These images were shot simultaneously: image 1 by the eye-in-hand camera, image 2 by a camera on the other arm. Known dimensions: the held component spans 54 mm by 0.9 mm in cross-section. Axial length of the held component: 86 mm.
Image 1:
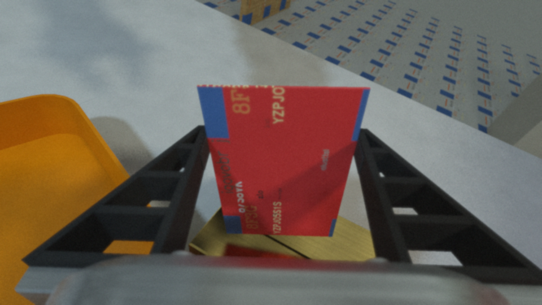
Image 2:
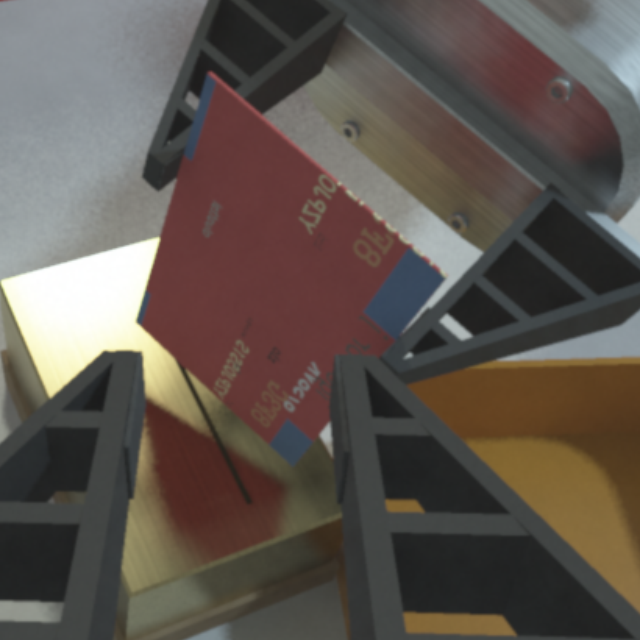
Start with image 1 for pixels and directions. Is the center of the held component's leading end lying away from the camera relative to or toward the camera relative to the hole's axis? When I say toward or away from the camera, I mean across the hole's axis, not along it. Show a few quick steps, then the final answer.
Image 1: leading end at (279, 234), hole at (277, 241)
Image 2: leading end at (213, 392), hole at (205, 414)
Let g be the gap along the axis, d the offset away from image 1's camera, and s the offset to the right in image 1
s ≈ 0.0 mm
In image 1 it looks 3.5 mm out along the axis: 0.52 g + 0.86 d = 3.5
In image 2 it looks 5.6 mm out along the axis: 0.52 g - 0.6 d + 0.61 s = 5.6
Solving: g = 9.1 mm, d = -1.4 mm
Answer: toward
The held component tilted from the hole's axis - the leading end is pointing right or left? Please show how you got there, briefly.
Leading end at (279, 234)
50 mm back along its center line: (280, 166)
If it were straight, that would be at (299, 167)
The difference has a component of 18.2 px left
At about 2.53 px/mm, that's 18.2 / 2.53 = 7.2 mm
Its rear end leans asin(7.2 / 50) = 8° that way, so its leading end points right
Answer: right
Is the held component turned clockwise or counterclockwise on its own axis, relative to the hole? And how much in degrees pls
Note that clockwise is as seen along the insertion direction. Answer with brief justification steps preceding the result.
Across its leading end, its midline runs from (229, 232) to (329, 236)
Matched to the hole, that would run from (237, 215) to (326, 256)
So it's rolled about 25° counterclockwise
Answer: counterclockwise, 25°
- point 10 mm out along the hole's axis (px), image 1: (280, 231)
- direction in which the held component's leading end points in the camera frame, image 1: [0.01, 0.73, 0.68]
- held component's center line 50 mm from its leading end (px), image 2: (268, 285)
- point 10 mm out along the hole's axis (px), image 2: (209, 393)
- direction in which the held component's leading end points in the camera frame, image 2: [-0.21, 0.39, 0.90]
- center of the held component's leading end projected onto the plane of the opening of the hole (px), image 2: (209, 411)
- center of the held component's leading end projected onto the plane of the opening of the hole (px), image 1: (276, 243)
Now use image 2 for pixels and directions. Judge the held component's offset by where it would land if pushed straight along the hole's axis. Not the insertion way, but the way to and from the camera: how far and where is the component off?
1.0 mm too far from the camera
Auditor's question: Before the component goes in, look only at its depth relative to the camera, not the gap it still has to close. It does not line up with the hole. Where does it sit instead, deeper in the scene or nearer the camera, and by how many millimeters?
Deeper in the scene, 1.0 mm
